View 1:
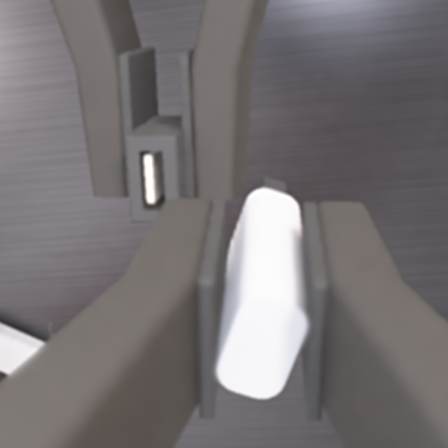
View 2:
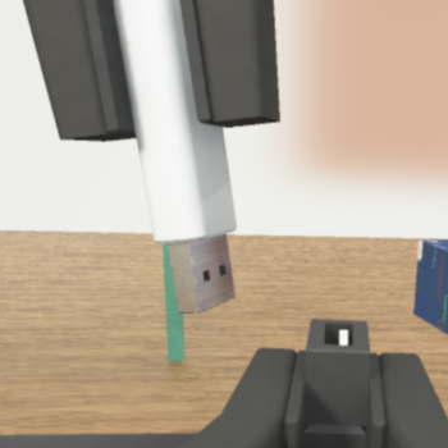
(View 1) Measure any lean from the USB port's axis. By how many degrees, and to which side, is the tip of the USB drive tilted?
8° to the left
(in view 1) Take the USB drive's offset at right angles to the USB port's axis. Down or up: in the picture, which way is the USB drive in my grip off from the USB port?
down
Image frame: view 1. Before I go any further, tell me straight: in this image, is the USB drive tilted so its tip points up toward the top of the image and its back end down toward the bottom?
Yes
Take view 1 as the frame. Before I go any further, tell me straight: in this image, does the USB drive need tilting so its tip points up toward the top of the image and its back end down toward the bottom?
No
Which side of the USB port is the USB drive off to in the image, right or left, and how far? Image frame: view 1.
Right, 23.0 mm
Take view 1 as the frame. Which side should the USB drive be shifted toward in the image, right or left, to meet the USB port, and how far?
Left, 23.0 mm
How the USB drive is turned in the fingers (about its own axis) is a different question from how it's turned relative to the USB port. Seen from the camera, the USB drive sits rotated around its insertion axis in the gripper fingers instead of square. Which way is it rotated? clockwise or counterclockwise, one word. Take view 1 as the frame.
clockwise
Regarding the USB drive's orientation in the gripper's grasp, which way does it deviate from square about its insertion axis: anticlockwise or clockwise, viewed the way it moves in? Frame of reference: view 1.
Clockwise
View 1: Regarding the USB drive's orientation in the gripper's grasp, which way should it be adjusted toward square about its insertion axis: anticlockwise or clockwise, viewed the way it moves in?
Anticlockwise
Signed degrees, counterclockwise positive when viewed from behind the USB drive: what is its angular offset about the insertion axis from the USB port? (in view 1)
-21
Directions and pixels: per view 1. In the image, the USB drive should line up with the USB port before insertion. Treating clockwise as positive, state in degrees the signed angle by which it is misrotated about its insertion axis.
+21°
